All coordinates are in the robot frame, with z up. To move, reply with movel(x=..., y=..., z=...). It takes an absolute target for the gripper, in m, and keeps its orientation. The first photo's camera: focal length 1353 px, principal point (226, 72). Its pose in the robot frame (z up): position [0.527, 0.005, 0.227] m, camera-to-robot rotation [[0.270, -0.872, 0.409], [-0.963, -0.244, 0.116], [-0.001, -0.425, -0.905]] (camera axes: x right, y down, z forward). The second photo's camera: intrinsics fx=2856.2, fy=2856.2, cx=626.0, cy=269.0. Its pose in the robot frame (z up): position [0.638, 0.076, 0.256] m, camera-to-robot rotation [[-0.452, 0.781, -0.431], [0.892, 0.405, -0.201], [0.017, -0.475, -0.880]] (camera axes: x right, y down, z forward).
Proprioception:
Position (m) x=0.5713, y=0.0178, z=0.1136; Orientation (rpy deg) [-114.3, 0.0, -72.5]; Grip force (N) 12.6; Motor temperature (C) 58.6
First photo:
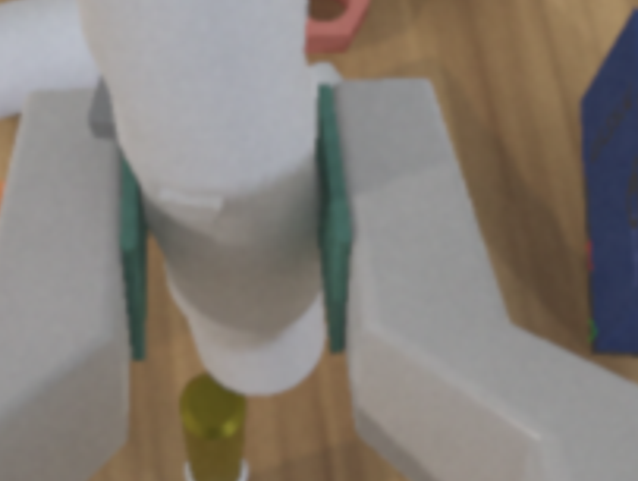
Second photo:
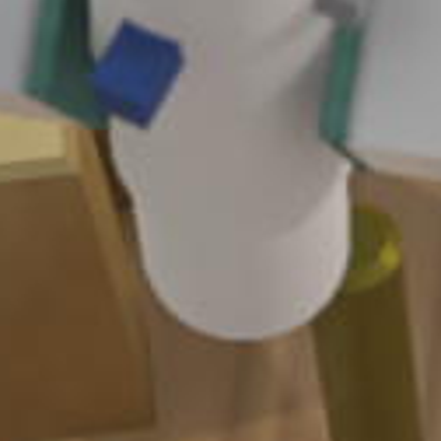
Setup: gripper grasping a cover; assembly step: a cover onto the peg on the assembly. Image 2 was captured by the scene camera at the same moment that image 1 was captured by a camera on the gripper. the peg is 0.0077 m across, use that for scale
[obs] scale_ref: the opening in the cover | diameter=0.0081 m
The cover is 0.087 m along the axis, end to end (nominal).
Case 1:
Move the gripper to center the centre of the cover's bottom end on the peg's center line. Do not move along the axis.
movel(x=0.5641, y=0.0212, z=0.1136)

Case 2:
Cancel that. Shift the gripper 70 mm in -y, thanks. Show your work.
Now at x=0.5713, y=0.0178, z=0.1136
Move by x=0.0000, y=-0.0700, z=0.0000
x: 0.5713 + 0.0000 = 0.5713
y: 0.0178 - 0.0700 = -0.0522
z: 0.1136 + 0.0000 = 0.1136
Answer: movel(x=0.5713, y=-0.0522, z=0.1136)
